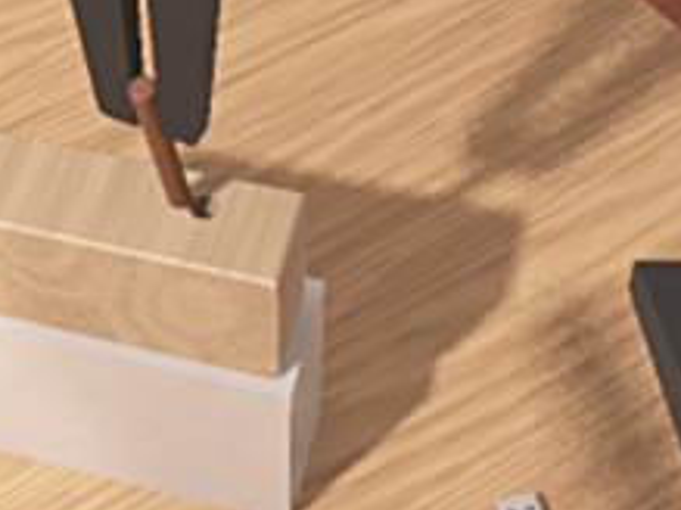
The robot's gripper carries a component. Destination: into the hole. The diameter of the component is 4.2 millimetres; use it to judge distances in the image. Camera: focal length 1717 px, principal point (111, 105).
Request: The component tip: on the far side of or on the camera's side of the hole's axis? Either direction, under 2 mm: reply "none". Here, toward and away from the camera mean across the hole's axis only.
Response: none

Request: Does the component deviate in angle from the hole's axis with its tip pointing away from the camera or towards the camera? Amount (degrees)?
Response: 12 degrees away

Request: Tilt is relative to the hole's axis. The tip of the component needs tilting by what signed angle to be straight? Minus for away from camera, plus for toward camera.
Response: +12°

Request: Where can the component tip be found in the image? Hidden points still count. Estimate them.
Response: (180, 199)

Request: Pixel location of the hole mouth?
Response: (204, 207)

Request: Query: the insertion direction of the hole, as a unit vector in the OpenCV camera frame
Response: [0.07, 0.66, 0.74]

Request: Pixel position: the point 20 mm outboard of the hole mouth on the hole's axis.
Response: (199, 130)

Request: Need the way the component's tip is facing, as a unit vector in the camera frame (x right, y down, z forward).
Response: [0.18, 0.48, 0.86]

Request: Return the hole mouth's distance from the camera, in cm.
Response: 29.0 cm

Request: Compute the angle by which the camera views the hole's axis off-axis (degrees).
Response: 38

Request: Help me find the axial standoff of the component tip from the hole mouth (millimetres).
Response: 1.5

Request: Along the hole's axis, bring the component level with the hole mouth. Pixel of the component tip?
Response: (180, 204)
